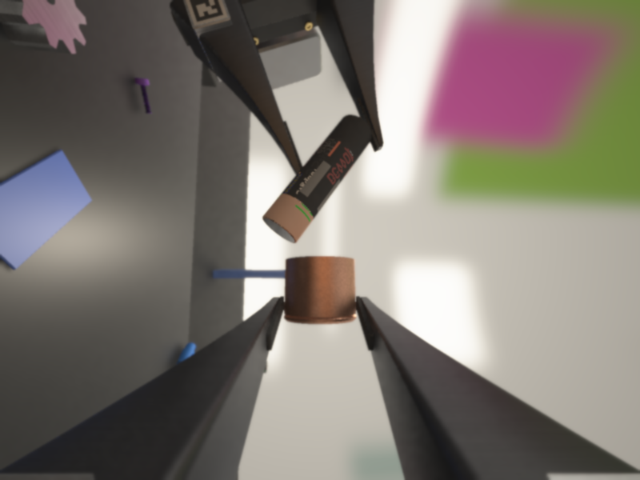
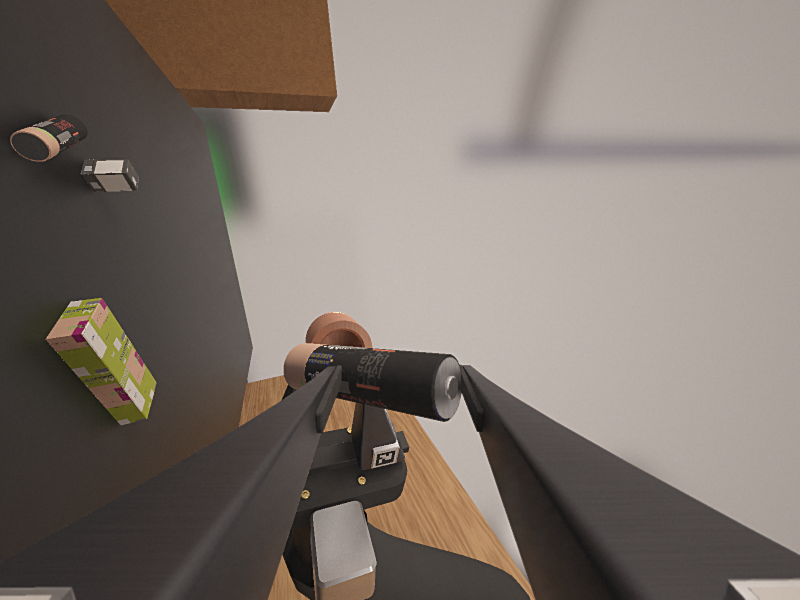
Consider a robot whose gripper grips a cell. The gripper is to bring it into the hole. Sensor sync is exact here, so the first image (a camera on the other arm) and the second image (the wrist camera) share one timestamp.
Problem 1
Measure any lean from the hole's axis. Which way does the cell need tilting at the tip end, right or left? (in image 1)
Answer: Right

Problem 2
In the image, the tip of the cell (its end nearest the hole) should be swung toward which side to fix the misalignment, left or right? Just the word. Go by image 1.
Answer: right

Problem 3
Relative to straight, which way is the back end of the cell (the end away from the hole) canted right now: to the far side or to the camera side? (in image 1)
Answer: Far side

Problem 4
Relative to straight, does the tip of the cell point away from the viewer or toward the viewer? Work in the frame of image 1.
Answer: toward

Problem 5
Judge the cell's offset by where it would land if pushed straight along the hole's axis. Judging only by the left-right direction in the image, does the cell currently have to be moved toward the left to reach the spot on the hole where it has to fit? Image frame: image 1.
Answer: No

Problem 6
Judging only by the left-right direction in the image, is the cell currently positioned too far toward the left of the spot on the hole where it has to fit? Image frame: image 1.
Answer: Yes
